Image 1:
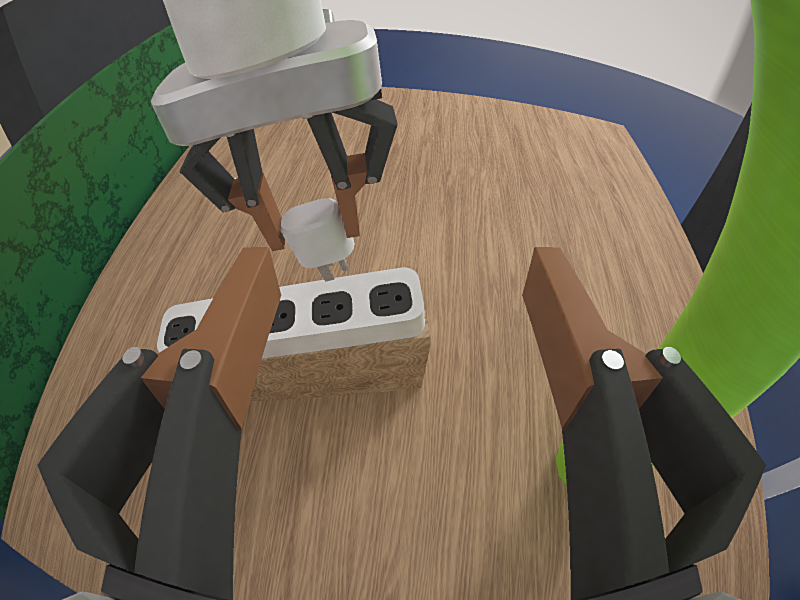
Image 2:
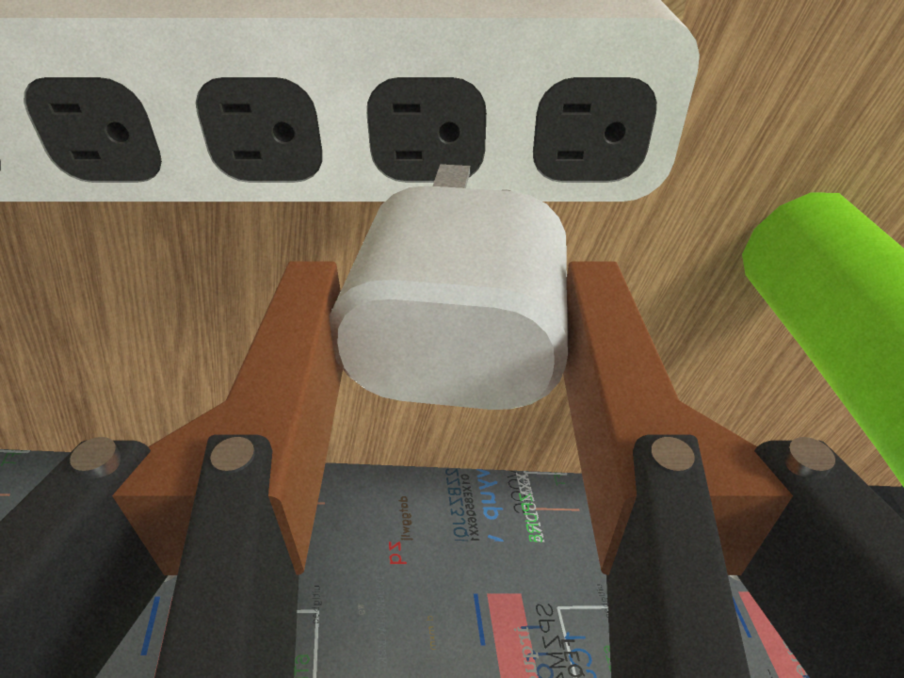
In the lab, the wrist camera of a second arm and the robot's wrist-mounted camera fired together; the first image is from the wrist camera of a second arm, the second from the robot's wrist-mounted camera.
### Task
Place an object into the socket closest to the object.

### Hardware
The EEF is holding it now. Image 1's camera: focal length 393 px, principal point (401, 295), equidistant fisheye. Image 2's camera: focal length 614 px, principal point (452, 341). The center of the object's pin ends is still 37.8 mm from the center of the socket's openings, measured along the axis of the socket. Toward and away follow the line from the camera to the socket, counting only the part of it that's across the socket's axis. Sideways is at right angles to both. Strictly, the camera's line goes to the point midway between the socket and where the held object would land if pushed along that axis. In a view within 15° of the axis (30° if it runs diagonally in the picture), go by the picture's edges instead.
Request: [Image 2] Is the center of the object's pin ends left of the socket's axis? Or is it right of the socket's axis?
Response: right
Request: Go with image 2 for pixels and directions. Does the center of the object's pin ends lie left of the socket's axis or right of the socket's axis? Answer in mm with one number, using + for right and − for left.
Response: +12
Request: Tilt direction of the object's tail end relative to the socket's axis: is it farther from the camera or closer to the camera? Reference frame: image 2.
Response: closer
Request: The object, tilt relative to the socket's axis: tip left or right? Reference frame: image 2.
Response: right
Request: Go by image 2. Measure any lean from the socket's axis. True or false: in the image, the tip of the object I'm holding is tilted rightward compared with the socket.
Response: True
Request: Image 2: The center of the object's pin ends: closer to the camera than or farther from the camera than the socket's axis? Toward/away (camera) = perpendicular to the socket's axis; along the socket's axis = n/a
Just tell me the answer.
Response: closer
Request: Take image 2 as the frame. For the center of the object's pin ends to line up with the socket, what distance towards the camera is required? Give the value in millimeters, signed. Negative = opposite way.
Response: -2
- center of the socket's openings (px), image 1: (331, 307)
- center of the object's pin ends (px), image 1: (337, 271)
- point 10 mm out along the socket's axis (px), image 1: (328, 300)
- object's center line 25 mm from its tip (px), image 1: (323, 245)
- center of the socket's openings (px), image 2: (427, 132)
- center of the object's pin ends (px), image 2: (478, 196)
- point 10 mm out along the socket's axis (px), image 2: (425, 149)
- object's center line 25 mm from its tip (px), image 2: (465, 259)
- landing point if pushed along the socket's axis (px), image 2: (474, 124)
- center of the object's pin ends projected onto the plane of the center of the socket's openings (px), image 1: (348, 302)
